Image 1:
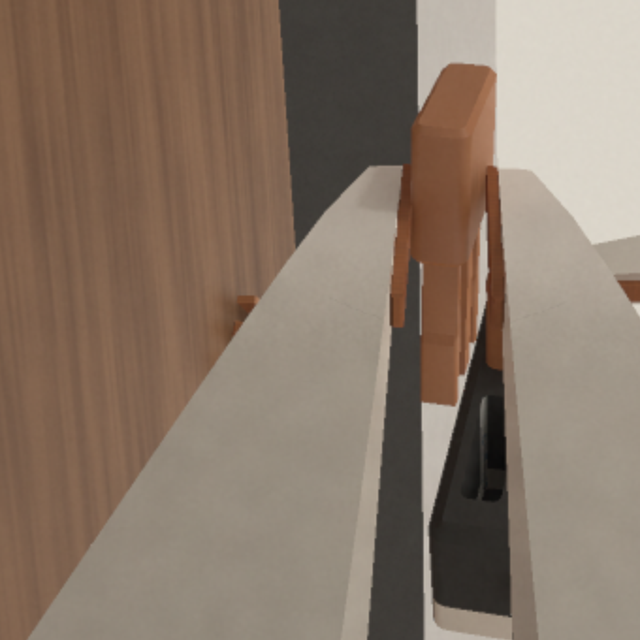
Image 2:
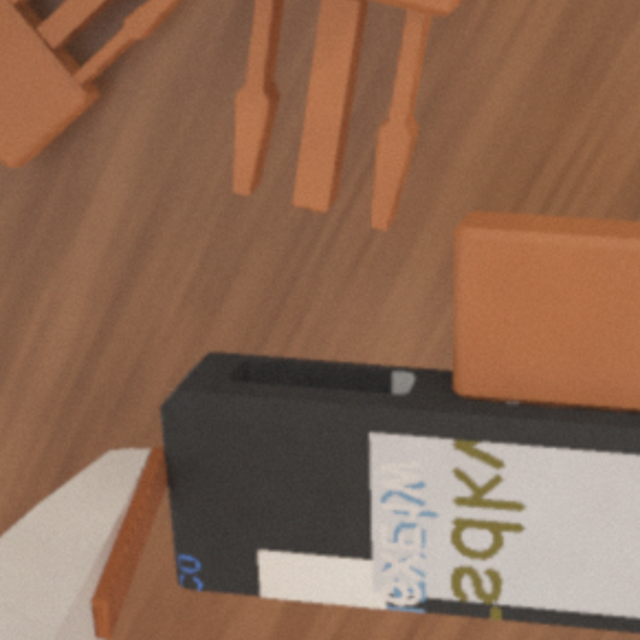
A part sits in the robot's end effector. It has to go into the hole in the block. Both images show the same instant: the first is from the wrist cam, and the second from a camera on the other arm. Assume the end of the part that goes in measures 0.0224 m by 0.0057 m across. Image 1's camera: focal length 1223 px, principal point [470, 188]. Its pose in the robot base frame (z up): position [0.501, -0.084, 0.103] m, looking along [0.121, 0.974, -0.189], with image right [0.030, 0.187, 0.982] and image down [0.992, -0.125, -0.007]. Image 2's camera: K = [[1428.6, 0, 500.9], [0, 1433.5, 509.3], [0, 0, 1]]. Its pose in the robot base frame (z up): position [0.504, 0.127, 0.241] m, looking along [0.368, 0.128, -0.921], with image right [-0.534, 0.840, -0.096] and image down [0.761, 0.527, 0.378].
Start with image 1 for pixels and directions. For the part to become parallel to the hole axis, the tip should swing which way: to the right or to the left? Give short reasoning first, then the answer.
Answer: Tip at [449, 367]
30 mm back along its center line: [453, 208]
If it were straight, that would be at [445, 229]
The difference has a component of 8.3 px to the right
At about 6.54 px/mm, that's 8.3 / 6.54 = 1.3 mm
Its tail end leans asin(1.3 / 30) = 2° that way, so its tip points to the left
Answer: right
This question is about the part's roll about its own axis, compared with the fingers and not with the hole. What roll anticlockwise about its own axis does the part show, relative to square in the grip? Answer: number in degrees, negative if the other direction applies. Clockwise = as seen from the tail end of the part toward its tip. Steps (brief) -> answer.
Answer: Across its tip, its midline runs from [432, 365] to [466, 369]
Square in the fingers, that would run from [432, 367] to [467, 368]
So it's rolled about 10° clockwise
Answer: -10
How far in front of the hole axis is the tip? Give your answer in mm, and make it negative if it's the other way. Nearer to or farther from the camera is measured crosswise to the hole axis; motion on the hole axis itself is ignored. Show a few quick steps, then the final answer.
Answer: Image 1: tip at [449, 367], hole at [491, 446]
Image 2: tip at [314, 204], hole at [323, 377]
Let g be the gap along the axis, d the offset away from image 1's camera, and s the offset to the right in image 1
s ≈ -6.9 mm
In image 1 it looks 12.8 mm out along the axis: 0.64 g + 0.76 d + 0.02 s = 12.8
In image 2 it looks 21.8 mm out along the axis: 0.92 g - 0.03 d - 0.4 s = 21.8
Solving: g = 20.7 mm, d = -0.4 mm
Answer: 0.4
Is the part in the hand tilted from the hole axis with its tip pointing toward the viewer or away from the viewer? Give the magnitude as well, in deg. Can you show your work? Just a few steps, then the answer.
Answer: If it were straight, the part would be seen about 44° from end-on
It's seen about 54° from end-on
Its tail end leans 54 - 44 = 10° away from the viewer, so its tip points toward the viewer
Answer: 10° toward
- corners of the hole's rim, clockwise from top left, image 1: [483, 394], [521, 399], [500, 503], [458, 497]
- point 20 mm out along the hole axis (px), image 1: [491, 367]
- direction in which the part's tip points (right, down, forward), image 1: [-0.03, 0.89, 0.46]
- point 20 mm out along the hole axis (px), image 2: [317, 227]
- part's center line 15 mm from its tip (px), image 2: [332, 88]
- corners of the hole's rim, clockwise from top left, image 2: [242, 359], [417, 373], [407, 395], [226, 380]
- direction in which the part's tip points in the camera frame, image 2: [-0.21, 0.84, 0.50]
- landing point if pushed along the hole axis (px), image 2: [320, 356]
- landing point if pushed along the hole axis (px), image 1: [452, 450]
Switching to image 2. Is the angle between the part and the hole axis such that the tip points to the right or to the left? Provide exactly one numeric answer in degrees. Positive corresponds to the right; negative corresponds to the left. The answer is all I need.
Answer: -10
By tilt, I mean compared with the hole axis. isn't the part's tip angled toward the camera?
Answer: no
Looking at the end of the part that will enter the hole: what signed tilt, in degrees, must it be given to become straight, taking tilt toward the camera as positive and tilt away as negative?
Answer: 3°
